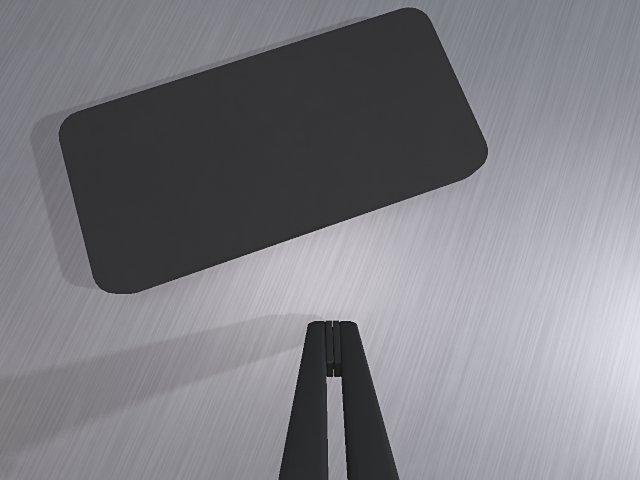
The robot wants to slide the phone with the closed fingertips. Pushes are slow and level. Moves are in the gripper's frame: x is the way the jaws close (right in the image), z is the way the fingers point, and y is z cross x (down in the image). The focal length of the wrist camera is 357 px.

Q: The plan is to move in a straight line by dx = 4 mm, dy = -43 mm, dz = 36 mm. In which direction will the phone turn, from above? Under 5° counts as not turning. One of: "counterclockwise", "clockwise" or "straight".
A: counterclockwise

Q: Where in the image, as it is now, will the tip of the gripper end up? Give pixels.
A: [343, 167]

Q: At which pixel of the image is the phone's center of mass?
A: [273, 146]
